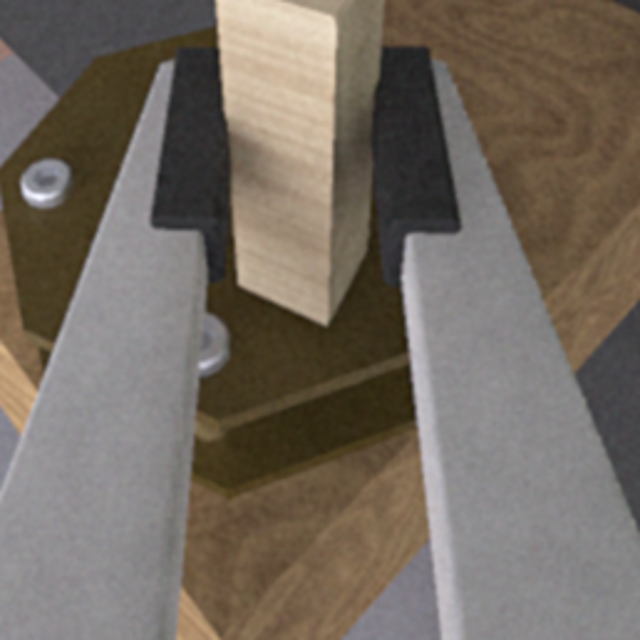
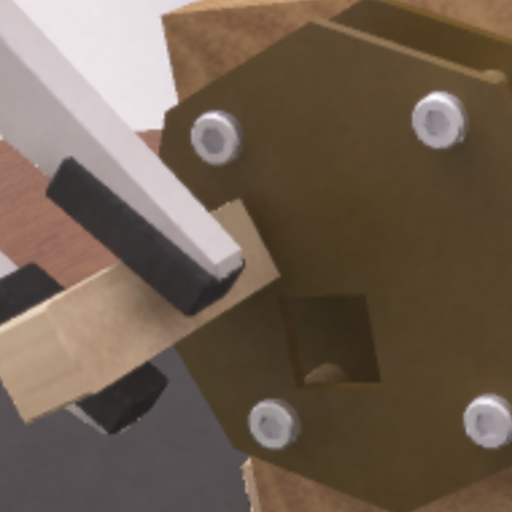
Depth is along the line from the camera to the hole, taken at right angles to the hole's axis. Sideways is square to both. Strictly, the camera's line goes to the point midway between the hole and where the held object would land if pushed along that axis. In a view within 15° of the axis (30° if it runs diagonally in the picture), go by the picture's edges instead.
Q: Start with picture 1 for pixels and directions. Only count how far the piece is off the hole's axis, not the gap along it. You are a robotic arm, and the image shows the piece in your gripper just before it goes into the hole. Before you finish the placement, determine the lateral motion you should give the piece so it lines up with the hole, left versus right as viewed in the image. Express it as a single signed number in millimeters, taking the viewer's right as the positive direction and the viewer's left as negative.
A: +1.2 mm
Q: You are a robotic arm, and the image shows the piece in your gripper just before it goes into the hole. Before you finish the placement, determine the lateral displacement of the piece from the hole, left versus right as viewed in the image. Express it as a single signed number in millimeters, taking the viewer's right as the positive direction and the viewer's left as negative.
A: -1.2 mm
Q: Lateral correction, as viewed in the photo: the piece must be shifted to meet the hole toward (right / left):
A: Right
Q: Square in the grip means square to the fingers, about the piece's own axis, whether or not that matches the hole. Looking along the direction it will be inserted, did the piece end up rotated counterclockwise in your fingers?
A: No
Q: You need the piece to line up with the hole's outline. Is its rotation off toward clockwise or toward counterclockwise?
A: It's off toward counterclockwise.
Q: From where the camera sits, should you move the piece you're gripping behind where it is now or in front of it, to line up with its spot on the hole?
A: Behind
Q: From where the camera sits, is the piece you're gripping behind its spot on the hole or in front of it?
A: In front
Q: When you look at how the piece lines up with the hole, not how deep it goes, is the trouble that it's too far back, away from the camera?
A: No
